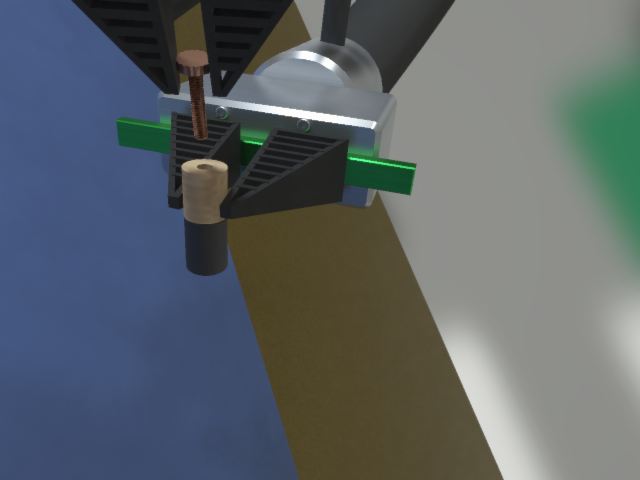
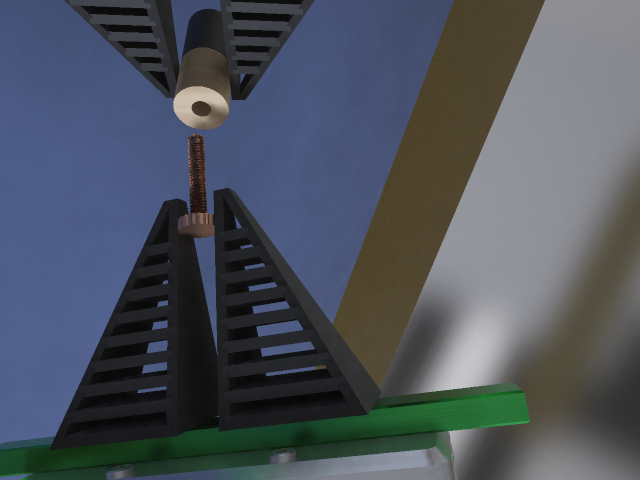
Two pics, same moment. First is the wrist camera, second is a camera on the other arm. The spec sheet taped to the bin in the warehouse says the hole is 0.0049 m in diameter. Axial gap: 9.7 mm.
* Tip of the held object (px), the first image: (201, 136)
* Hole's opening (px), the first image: (204, 166)
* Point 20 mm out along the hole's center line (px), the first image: (203, 101)
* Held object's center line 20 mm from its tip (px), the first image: (195, 74)
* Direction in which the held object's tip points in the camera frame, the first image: [-0.09, 0.70, 0.71]
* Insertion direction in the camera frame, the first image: [-0.08, 0.88, 0.47]
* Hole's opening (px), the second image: (201, 108)
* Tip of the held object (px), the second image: (196, 137)
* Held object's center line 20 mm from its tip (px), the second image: (198, 213)
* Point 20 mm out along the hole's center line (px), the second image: (193, 165)
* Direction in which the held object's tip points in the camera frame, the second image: [-0.11, -0.94, 0.32]
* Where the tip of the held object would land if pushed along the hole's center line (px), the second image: (199, 111)
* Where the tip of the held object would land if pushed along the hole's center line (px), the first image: (201, 167)

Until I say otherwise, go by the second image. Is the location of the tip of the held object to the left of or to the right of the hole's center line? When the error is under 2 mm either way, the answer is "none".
none

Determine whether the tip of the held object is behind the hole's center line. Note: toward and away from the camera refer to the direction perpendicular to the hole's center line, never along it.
Yes

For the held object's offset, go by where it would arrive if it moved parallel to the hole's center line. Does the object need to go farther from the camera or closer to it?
Closer to the camera, by 1.0 mm.

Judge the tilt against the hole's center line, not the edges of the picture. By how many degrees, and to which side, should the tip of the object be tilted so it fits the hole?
8° to the right

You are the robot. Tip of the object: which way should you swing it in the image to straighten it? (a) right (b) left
a

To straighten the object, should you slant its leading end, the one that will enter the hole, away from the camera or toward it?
away

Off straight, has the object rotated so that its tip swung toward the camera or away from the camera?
Toward the camera
